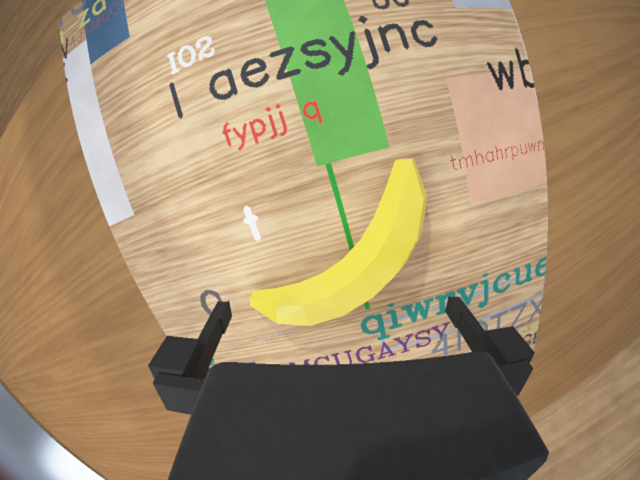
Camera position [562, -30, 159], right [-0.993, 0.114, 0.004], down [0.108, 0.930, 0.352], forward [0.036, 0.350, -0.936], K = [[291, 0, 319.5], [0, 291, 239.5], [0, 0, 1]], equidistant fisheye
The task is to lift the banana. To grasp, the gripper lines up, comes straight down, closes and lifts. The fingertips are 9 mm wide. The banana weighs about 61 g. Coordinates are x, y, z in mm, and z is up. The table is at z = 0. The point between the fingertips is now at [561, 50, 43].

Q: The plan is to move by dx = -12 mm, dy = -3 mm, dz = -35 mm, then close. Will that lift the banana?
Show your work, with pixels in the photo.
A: Open fingertips: [265, 270] and [444, 266]
Their height above the table: 8 mm
Way in: clear.
The fingers overlap it by 19 mm from their tips.
Width at the pads: 44 mm
Once gripped, the pads press on it about 10° from head-on.
Weight: about 61 g
Center of mass: [352, 267], 4 mm horizontally from the middle of where it's gripped
The pads can hold that.
Answer: Yes
